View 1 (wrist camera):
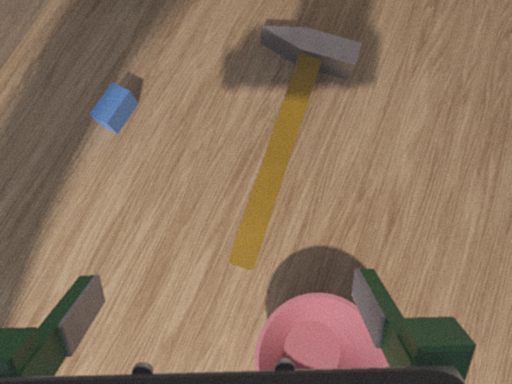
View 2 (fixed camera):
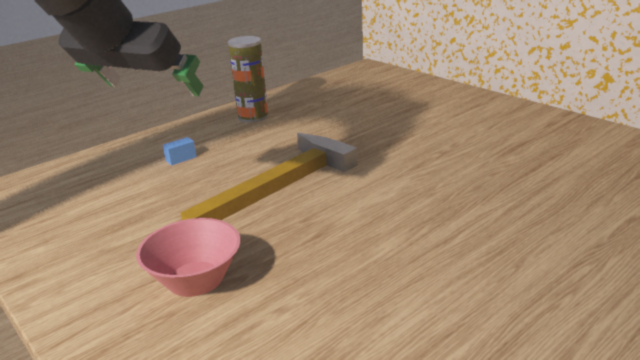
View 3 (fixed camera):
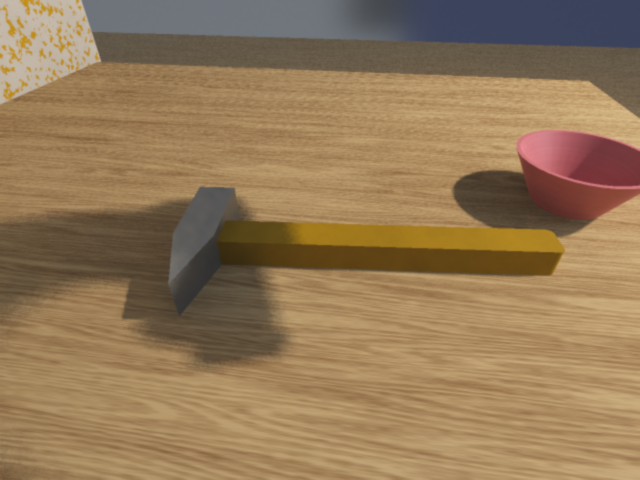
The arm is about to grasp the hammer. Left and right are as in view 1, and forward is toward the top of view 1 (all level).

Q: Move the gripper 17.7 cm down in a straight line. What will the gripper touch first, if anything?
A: The bowl
